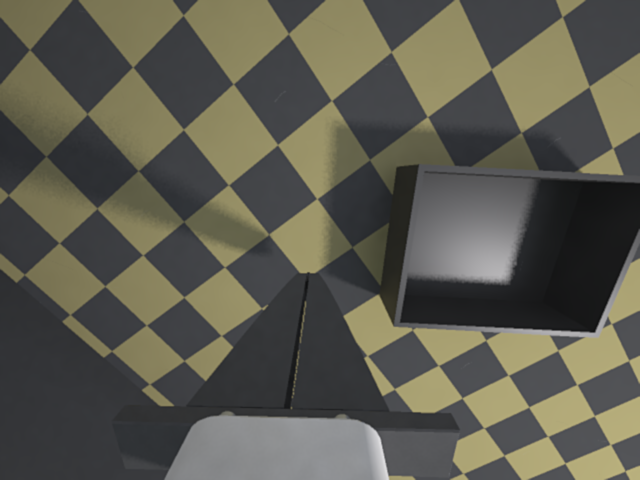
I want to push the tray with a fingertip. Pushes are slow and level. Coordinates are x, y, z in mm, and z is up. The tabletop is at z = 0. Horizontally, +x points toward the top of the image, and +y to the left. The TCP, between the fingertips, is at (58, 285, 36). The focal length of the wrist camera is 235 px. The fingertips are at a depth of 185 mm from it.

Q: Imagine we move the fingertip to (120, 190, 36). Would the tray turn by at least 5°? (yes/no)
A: yes

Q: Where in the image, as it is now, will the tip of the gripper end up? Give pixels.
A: (440, 204)

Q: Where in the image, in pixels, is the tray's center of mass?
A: (487, 246)

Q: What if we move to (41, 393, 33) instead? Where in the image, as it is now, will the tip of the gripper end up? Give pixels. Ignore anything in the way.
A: (177, 298)

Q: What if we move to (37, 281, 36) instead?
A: (312, 306)

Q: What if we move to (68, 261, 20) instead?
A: (337, 263)

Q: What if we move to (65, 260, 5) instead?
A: (337, 260)

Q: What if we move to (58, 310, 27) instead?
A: (278, 277)

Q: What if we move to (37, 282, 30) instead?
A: (312, 302)
